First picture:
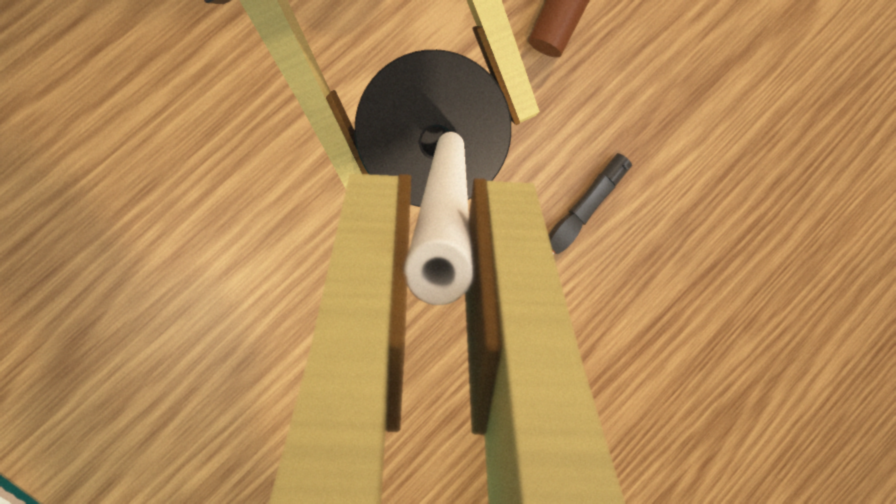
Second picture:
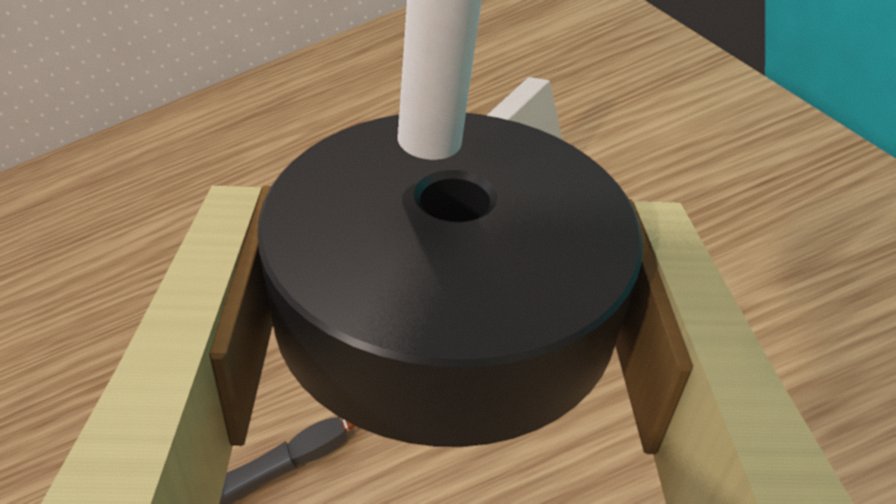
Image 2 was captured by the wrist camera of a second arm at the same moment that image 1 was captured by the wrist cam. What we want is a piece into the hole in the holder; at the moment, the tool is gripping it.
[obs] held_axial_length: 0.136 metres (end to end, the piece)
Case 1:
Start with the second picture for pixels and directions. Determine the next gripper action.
Tilt the piece's tail end 3° left, pivoting on its tip. Shift the piece 3.7 mm right and 1.7 mm toward the camera. Then push it straight in.
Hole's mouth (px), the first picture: (436, 142)
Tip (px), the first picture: (450, 145)
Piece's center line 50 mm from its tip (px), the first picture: (448, 169)
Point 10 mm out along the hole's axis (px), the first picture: (437, 145)
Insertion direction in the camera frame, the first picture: [-0.05, -0.26, 0.97]
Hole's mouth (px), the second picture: (455, 194)
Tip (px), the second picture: (429, 139)
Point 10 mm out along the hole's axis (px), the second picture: (459, 131)
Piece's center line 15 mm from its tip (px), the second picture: (441, 30)
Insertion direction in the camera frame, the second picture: [-0.04, 0.73, 0.68]
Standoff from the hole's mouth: 7.3 mm
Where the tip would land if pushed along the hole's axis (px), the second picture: (428, 185)
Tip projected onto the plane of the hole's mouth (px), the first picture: (449, 143)
